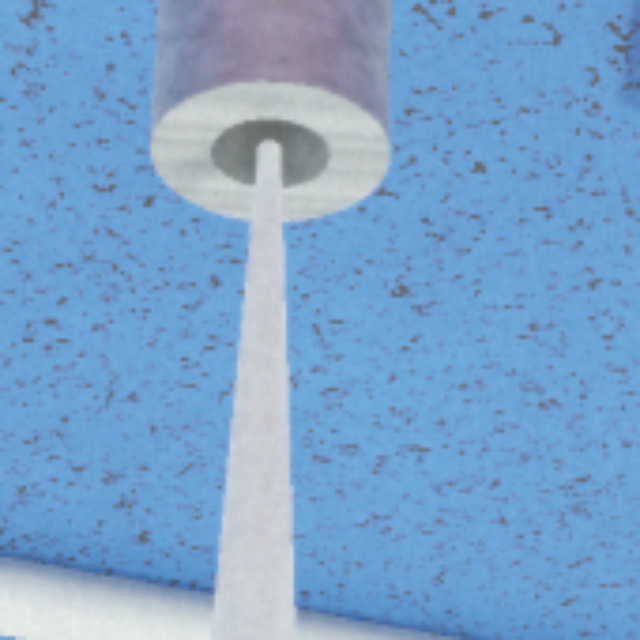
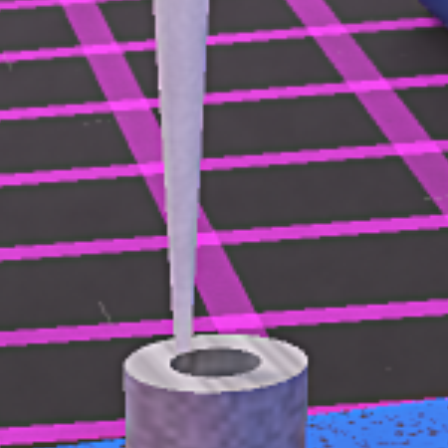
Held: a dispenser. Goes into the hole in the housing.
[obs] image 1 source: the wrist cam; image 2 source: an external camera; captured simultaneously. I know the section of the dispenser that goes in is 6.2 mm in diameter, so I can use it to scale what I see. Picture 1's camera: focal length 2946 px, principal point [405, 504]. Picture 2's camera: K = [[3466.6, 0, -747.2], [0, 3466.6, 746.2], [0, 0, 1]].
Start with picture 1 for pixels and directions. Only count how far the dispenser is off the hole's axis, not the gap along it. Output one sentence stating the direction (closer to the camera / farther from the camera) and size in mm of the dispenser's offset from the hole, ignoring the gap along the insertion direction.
The dispenser is 2.7 mm closer to the camera.
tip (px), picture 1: [269, 147]
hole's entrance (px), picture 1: [270, 154]
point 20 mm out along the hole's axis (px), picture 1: [262, 450]
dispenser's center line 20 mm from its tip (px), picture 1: [259, 447]
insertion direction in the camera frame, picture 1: [0.00, -0.88, 0.48]
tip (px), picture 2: [182, 350]
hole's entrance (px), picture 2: [215, 362]
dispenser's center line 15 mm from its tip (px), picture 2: [182, 166]
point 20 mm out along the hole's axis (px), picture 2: [216, 116]
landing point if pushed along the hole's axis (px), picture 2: [182, 367]
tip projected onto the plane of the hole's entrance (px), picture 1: [270, 127]
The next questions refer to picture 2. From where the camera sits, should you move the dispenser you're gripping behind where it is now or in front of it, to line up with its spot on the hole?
Behind
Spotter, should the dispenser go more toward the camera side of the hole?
No
